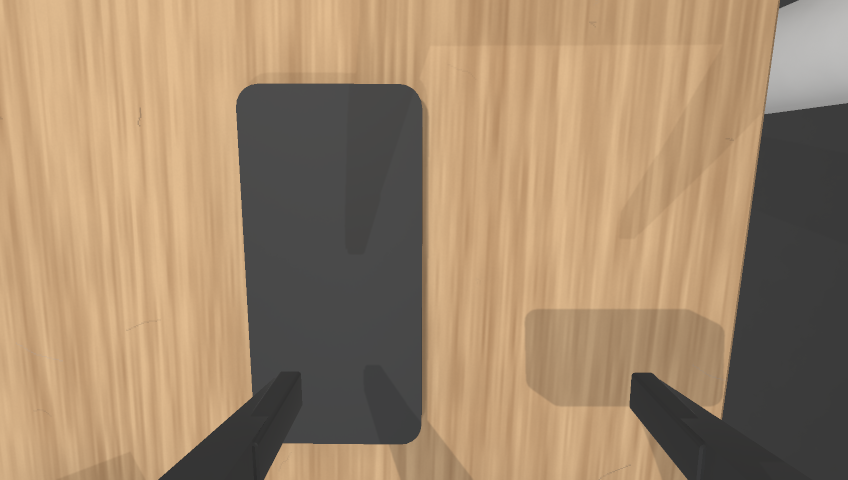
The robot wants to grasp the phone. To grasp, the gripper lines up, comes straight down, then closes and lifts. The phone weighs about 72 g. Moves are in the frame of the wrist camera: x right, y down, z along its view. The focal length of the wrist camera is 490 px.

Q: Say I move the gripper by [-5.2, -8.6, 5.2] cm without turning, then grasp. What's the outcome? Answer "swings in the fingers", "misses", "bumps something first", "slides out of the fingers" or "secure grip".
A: secure grip

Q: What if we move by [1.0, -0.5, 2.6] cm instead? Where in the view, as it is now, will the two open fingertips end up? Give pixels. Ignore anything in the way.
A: [350, 350] and [627, 351]

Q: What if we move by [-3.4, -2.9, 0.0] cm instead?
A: [180, 287] and [507, 288]

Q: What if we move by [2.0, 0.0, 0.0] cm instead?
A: [372, 389] and [700, 390]
